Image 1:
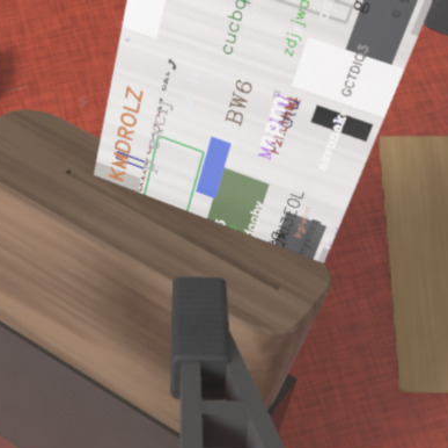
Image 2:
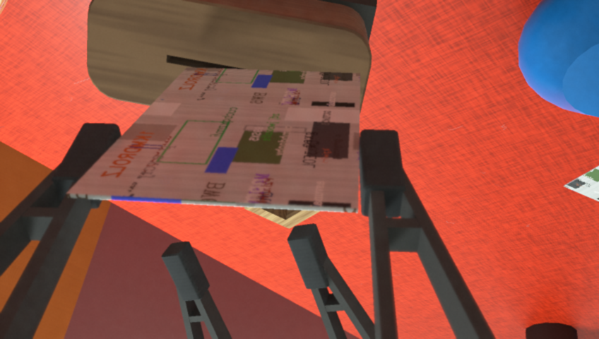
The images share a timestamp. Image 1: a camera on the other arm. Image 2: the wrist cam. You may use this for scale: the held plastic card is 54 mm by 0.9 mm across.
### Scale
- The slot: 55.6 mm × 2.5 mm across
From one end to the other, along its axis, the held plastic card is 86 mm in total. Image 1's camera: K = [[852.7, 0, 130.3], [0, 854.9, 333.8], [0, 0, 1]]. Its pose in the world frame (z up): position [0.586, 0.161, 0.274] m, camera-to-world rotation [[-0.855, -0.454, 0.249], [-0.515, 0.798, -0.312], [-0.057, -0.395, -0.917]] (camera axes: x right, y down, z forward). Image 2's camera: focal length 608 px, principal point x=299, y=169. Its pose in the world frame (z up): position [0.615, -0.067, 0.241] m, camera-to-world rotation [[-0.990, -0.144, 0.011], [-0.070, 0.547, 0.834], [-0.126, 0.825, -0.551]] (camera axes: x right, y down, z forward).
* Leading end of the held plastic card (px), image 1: x=206, y=217
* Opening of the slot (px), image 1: x=169, y=227
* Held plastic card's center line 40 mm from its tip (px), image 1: x=259, y=38
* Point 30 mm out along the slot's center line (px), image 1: x=209, y=103
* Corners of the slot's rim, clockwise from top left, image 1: x=64, y=172, x=70, y=168, x=282, y=285, x=277, y=290
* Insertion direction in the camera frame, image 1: [-0.23, 0.73, 0.64]
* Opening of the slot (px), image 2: x=253, y=74
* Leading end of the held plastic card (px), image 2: x=272, y=71
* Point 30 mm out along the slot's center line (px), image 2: x=240, y=107
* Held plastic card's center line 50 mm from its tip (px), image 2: x=244, y=130
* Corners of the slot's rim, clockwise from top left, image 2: x=166, y=54, x=339, y=86, x=338, y=93, x=166, y=62
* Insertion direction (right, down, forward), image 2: [0.05, -0.44, 0.90]
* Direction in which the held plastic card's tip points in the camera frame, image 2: [0.09, -0.42, 0.90]
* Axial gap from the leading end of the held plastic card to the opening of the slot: 4 mm
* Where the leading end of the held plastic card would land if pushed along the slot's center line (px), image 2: x=273, y=67
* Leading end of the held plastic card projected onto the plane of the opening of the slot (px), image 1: x=200, y=233
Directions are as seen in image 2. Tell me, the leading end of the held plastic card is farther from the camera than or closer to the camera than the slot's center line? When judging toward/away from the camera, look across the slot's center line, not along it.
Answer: Closer
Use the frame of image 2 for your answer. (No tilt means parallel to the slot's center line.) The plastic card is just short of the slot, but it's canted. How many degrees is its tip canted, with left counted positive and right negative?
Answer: -2.9°
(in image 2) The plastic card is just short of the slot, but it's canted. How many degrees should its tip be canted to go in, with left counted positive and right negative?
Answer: +2.9°
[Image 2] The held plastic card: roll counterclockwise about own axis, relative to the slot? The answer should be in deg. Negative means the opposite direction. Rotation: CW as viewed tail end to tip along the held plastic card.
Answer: 9.4
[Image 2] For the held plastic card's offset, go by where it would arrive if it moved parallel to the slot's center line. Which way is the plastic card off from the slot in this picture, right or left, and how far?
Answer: Right, 5 mm
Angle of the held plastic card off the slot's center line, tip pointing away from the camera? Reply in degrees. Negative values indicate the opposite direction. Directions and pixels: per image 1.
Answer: -1.3
